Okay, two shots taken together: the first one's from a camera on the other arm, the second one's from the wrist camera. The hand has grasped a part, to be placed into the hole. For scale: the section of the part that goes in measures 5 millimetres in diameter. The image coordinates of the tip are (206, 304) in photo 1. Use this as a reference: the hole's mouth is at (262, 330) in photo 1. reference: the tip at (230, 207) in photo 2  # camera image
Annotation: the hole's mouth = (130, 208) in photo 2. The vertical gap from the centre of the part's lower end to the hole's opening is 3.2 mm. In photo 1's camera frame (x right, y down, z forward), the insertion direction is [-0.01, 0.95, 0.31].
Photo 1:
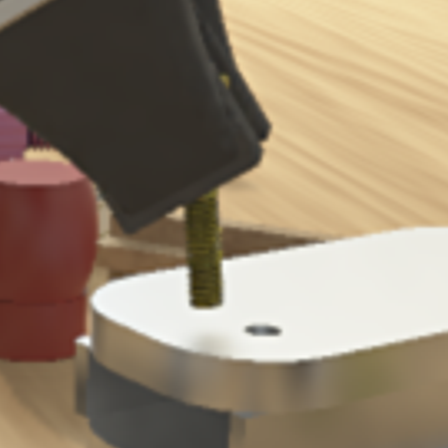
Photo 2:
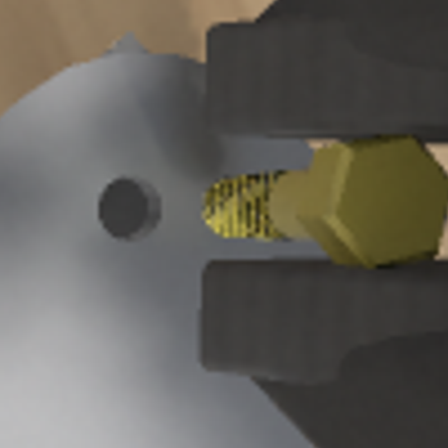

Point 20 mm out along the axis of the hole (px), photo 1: (271, 186)
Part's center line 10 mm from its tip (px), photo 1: (202, 233)
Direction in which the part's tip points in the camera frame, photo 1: [0.09, 0.95, 0.31]
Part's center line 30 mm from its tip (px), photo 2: (386, 200)
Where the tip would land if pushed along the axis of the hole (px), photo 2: (222, 206)
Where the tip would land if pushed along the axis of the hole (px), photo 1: (205, 327)
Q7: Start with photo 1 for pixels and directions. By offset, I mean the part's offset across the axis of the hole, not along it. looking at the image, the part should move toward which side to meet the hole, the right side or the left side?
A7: the right side
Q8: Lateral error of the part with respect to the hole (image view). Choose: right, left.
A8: Left
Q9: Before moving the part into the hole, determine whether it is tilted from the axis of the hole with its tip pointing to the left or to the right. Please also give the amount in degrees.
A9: Right, 6°
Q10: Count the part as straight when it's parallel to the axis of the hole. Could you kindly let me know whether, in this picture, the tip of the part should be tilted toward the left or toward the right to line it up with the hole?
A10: The tip should be tilted toward the left.
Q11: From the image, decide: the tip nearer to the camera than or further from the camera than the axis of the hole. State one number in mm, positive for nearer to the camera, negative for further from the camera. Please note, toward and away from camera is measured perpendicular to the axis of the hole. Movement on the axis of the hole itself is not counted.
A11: -0.2
